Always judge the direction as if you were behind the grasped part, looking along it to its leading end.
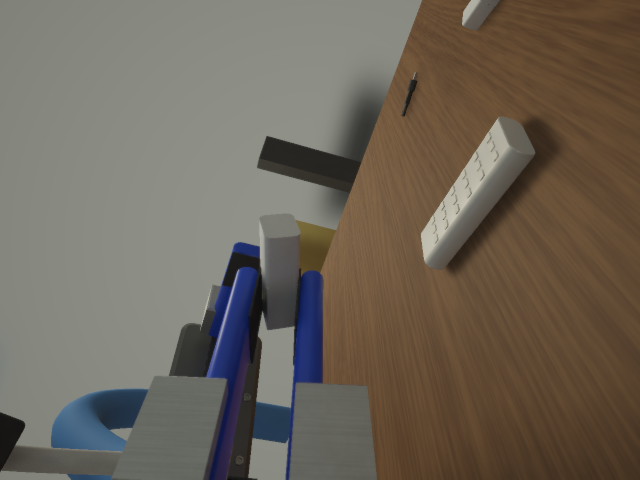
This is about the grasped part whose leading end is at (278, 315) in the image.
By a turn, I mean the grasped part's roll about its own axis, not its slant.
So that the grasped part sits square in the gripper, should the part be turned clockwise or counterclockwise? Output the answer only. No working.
clockwise
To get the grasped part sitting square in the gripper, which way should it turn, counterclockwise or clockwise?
clockwise
